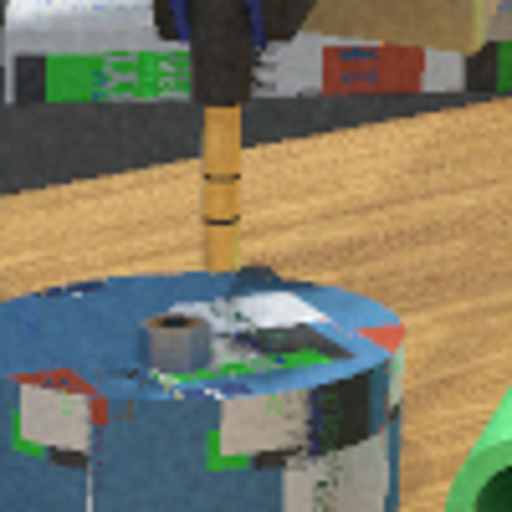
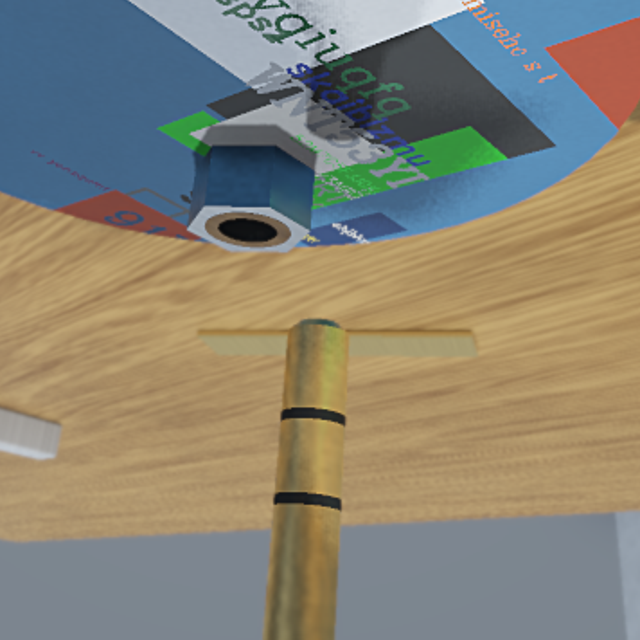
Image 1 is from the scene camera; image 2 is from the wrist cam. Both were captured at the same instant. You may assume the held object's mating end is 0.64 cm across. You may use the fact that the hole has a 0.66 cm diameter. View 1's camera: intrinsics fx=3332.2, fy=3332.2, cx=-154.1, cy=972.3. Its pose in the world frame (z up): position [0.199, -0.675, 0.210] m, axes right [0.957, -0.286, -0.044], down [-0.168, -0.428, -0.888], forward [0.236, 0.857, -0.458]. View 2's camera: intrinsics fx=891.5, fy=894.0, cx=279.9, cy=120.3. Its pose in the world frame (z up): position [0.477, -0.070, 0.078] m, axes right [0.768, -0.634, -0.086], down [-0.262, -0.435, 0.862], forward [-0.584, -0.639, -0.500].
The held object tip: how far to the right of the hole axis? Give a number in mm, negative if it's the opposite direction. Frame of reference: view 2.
8.4
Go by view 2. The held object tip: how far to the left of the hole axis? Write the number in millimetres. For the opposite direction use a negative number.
-8.4
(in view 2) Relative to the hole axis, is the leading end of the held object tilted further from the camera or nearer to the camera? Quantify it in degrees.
0°
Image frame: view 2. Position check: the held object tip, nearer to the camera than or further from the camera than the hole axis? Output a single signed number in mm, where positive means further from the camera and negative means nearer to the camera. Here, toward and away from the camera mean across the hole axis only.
-0.4
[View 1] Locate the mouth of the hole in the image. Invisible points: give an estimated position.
(174, 323)
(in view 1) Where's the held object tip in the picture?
(220, 271)
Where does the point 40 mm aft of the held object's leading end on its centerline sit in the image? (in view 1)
(222, 39)
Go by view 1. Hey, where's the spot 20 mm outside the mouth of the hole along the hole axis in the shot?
(174, 211)
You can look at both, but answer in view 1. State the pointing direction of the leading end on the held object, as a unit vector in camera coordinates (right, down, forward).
[0.04, 0.89, 0.46]
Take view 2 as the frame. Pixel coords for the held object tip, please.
(319, 325)
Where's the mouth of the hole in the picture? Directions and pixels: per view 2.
(247, 230)
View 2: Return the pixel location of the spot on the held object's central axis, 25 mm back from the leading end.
(301, 600)
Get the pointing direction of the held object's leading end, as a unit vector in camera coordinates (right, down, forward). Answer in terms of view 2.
[0.09, -0.86, 0.50]
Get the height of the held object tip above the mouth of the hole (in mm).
9.9 mm
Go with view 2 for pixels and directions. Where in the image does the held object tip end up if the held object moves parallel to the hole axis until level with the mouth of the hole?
(325, 236)
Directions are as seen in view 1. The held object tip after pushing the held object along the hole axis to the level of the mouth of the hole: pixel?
(220, 326)
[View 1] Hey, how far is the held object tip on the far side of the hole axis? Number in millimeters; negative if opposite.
-2.4
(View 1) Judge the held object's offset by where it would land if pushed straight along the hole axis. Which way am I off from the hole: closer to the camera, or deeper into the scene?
Closer to the camera.
